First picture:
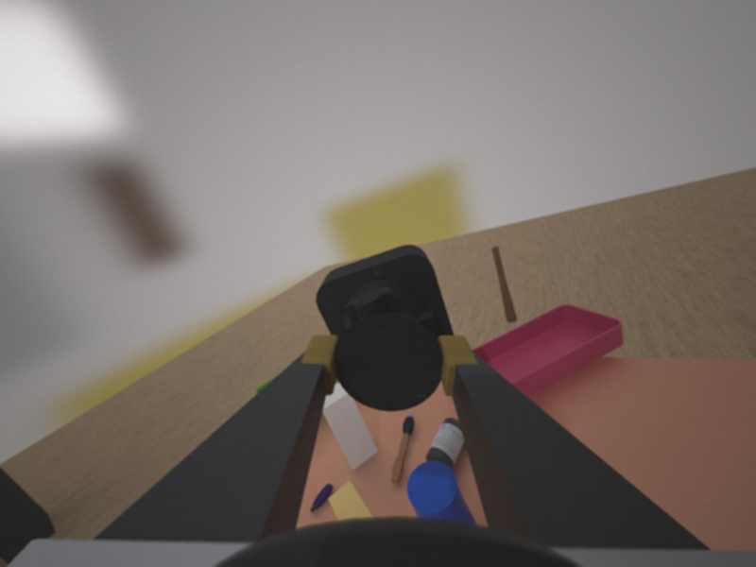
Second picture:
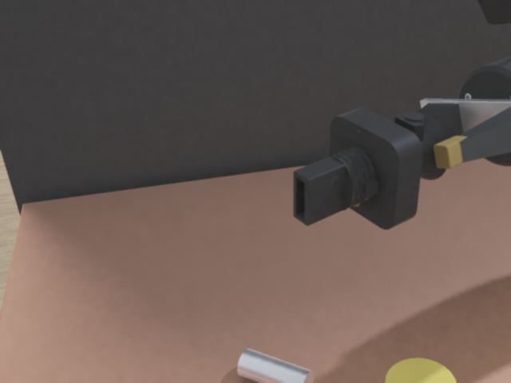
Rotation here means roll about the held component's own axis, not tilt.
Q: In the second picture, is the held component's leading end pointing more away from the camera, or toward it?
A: Toward
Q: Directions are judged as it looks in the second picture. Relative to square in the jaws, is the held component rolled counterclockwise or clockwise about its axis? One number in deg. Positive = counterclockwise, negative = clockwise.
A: -20
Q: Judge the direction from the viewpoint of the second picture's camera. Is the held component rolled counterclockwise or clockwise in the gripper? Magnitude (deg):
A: 20° clockwise
